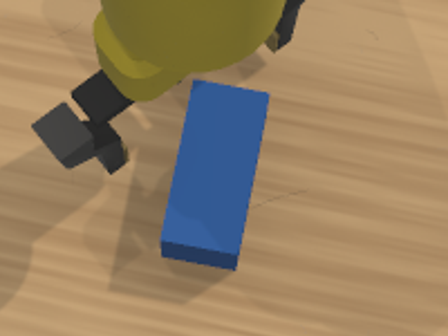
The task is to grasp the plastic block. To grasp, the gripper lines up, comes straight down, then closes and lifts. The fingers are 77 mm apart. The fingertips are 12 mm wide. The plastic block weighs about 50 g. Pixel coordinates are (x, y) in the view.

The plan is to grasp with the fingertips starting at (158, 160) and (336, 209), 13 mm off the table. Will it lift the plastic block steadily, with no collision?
Yes.
